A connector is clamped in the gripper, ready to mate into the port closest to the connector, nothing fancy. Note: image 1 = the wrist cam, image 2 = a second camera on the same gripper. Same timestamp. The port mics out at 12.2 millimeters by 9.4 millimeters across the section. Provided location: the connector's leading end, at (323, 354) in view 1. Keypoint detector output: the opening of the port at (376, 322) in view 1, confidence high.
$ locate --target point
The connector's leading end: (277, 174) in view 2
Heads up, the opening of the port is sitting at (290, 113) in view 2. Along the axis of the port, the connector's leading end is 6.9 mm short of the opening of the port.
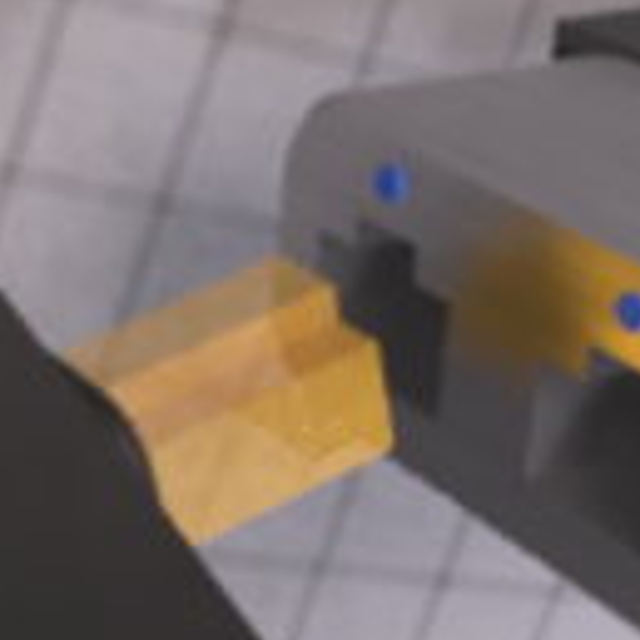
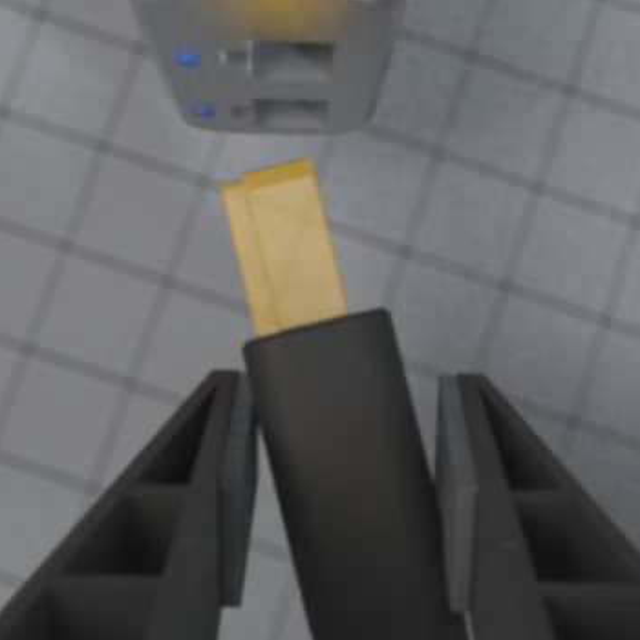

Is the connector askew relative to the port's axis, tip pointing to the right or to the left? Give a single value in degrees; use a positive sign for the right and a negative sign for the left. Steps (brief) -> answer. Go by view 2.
Tip at (277, 174)
30 mm back along its center line: (353, 481)
If it were straight, that would be at (269, 491)
The difference has a component of 83.5 px to the right
At about 10.7 px/mm, that's 83.5 / 10.7 = 7.8 mm
Its back end leans asin(7.8 / 30) = 15° that way, so its tip points to the left
=> -15
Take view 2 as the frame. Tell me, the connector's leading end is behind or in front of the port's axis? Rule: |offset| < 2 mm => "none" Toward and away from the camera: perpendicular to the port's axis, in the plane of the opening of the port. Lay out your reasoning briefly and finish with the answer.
View 2: tip at (277, 174), port at (290, 113)
View 1: tip at (323, 354), port at (376, 322)
Let g be the gap along the axis, d the offset away from view 2's camera, and s the offset to the right in view 2
s ≈ -1.1 mm
In view 2 it looks 5.8 mm out along the axis: 0.98 g + 0.22 d = 5.8
In view 1 it looks 1.2 mm across the axis (down is positive): -0.49 d + 0.87 s = 1.2
Solving: g = 6.9 mm, d = -4.4 mm
=> In front
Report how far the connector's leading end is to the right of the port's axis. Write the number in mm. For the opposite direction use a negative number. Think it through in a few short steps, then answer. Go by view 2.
Tip at (277, 174), port at (290, 113)
Gap along the axis ≈ 6.9 mm
Pushed straight in, it lands at (279, 103)
Its miss has a component of 11.1 px to the left
Scale that way ≈ 10.19 px/mm
Offset = 11.1 / 10.19 = 1.1 mm
=> -1.1
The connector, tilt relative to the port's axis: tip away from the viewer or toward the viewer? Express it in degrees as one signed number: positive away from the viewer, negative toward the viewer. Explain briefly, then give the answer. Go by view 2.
If it were straight, the connector would be seen about 80° from end-on
It's seen about 80° from end-on
Its back end leans 80 - 80 = 0°
=> 0
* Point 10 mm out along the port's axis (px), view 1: (230, 350)
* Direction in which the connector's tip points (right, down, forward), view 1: [0.88, -0.37, 0.29]
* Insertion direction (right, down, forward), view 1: [0.90, -0.14, 0.41]
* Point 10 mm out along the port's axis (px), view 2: (287, 212)
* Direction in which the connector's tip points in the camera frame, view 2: [-0.24, -0.97, 0.09]
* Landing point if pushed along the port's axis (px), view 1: (426, 334)
